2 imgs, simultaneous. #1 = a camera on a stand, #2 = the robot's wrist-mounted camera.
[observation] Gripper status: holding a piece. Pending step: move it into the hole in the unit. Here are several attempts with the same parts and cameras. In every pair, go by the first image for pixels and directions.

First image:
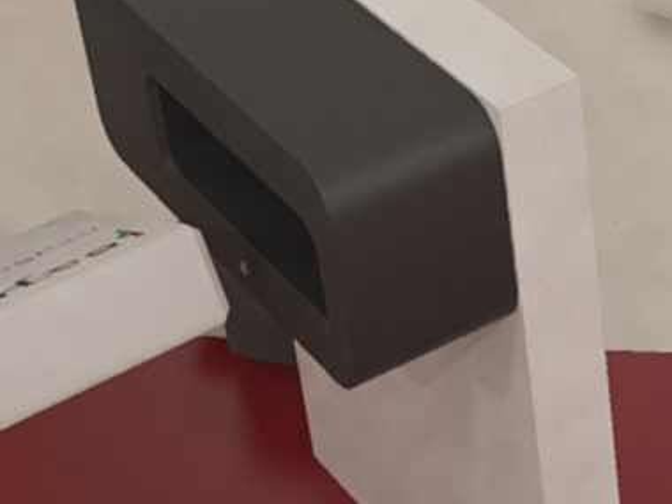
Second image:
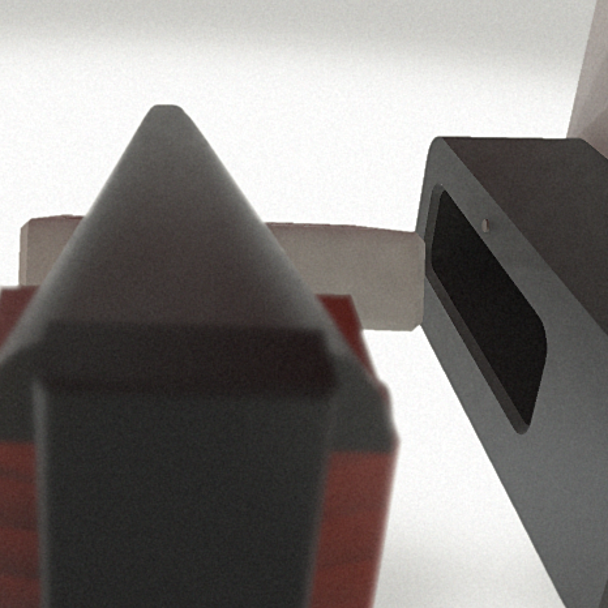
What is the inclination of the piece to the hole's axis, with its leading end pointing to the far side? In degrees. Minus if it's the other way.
2.0
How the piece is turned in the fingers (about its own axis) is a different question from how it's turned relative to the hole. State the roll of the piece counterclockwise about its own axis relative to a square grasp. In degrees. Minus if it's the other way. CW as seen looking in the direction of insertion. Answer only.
25.0
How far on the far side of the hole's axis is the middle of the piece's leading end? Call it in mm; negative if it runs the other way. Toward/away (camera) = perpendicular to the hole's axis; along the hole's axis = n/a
-0.8
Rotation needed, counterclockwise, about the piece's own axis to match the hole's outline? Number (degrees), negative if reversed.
-25.0
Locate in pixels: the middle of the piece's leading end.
[153, 259]

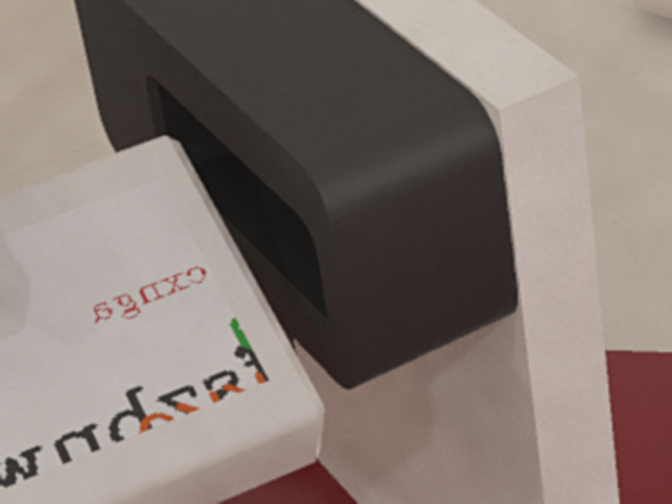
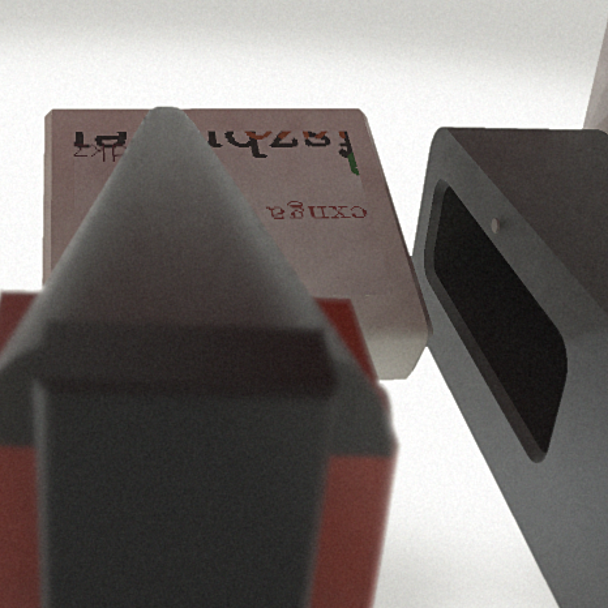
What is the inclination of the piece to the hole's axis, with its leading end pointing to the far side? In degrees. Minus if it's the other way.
-3.0
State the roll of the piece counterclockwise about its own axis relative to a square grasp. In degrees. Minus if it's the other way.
-23.8
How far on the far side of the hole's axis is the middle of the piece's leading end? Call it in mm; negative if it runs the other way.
-16.8
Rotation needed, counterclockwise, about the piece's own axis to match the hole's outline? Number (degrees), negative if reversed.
23.8
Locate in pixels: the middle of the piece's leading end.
[247, 291]
